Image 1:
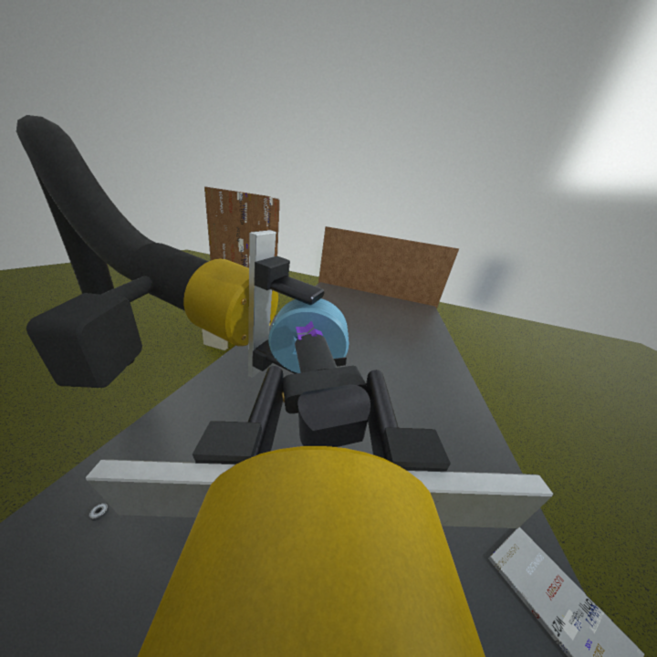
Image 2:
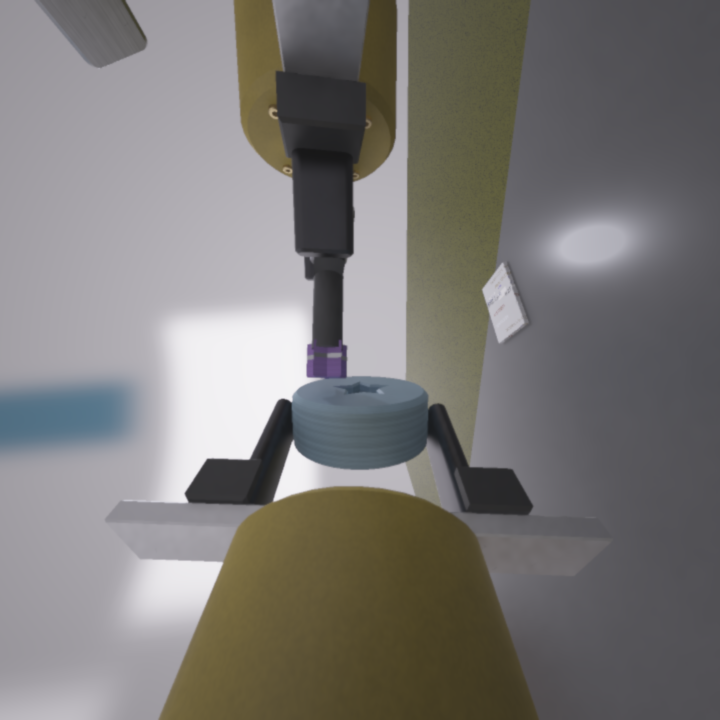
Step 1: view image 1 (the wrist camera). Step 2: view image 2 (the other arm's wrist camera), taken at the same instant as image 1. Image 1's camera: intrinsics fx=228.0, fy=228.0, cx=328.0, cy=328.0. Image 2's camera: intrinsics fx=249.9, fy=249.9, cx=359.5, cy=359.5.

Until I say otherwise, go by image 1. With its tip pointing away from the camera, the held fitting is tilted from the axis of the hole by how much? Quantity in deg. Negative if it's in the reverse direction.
0

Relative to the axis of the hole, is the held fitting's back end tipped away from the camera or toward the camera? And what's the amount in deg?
0 degrees

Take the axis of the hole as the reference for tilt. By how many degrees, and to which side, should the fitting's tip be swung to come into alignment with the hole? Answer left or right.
15 degrees, right

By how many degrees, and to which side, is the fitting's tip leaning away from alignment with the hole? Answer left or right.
15 degrees, left

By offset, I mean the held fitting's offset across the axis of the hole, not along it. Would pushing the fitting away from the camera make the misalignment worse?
No
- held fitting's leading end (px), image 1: [307, 332]
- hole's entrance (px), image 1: [307, 346]
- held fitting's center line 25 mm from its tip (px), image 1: [314, 354]
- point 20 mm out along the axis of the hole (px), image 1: [304, 363]
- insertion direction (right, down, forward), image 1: [0.01, -0.50, 0.87]
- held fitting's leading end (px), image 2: [326, 377]
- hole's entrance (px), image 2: [362, 387]
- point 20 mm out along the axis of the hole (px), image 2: [361, 344]
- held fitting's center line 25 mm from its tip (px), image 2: [327, 323]
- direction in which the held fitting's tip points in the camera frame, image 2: [0.00, 0.99, -0.14]
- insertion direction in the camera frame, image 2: [0.01, 0.99, 0.12]
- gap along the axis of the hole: 5.2 mm
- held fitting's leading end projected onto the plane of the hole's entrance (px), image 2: [326, 389]
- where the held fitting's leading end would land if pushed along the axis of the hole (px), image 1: [308, 328]

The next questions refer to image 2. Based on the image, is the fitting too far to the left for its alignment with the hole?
Yes

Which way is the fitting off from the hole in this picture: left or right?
left
